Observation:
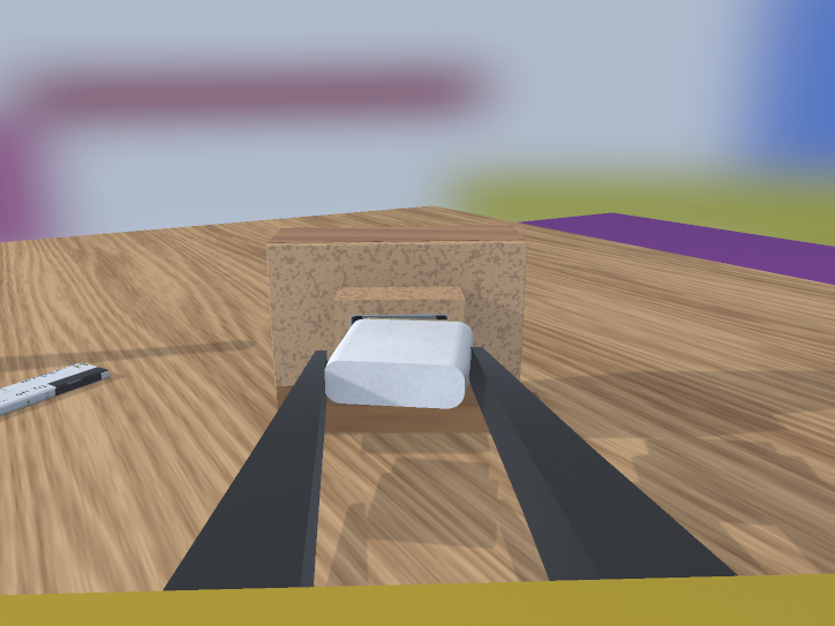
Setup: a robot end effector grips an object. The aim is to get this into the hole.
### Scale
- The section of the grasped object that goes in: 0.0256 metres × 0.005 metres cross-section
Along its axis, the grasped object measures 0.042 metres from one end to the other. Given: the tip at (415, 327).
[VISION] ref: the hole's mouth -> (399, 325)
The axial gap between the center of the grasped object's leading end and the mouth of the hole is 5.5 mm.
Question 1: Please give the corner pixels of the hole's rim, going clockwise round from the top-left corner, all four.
(351, 316), (447, 315), (447, 334), (351, 335)
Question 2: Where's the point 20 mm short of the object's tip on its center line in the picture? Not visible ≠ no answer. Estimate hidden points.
(405, 351)
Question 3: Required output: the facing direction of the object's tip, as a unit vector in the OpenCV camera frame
[0.18, -0.33, 0.93]
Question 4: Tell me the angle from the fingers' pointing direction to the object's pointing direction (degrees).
11
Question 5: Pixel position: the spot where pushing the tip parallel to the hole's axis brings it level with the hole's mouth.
(414, 322)
